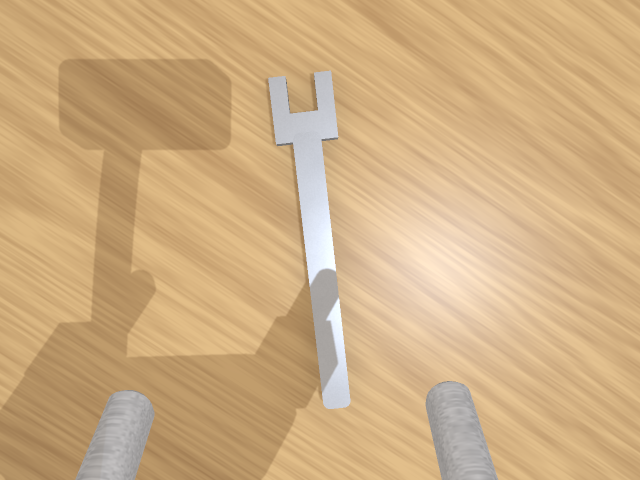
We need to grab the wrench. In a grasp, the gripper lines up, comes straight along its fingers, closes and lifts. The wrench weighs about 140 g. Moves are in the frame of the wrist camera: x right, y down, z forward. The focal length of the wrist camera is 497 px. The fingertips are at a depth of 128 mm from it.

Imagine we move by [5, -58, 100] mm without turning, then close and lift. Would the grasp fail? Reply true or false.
true

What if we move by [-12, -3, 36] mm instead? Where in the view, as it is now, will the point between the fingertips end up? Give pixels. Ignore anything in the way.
[261, 354]

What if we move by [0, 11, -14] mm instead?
[285, 467]
